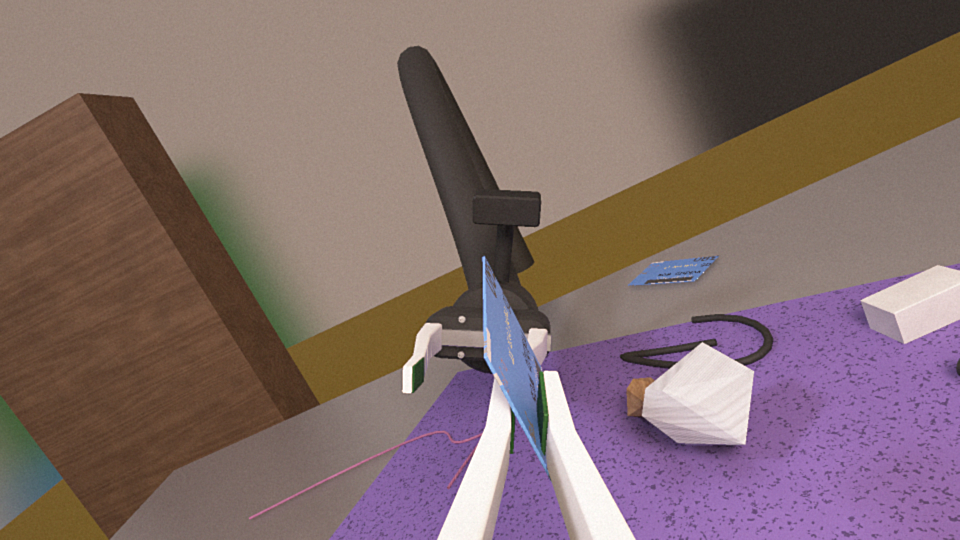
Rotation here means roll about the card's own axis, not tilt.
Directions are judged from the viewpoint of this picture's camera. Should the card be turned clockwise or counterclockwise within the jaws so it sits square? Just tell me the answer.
Clockwise
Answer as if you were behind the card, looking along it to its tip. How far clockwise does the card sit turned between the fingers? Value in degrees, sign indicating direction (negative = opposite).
-28
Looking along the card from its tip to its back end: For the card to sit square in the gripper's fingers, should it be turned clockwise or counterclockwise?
Counterclockwise
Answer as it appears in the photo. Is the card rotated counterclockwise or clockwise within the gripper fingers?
Counterclockwise
